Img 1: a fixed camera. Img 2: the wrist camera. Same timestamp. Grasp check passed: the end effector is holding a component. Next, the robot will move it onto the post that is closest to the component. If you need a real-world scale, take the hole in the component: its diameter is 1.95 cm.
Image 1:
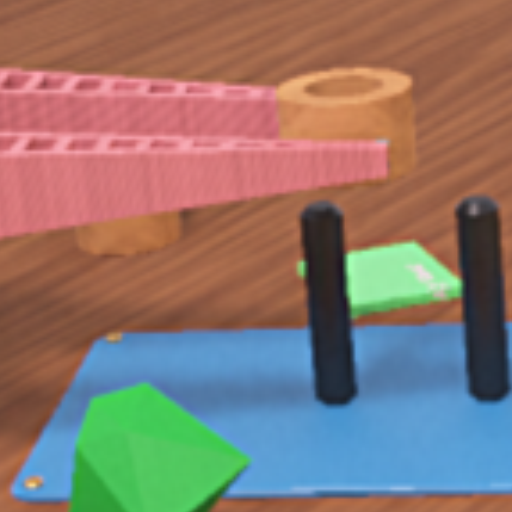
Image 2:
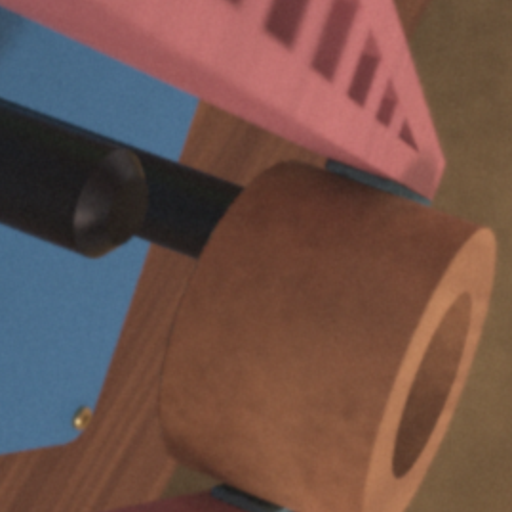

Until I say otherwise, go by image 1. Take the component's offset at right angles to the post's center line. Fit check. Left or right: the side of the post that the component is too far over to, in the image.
Right

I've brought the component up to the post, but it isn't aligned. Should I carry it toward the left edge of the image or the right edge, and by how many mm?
The left edge, 7.9 mm

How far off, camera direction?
7.3 mm too close to the camera.
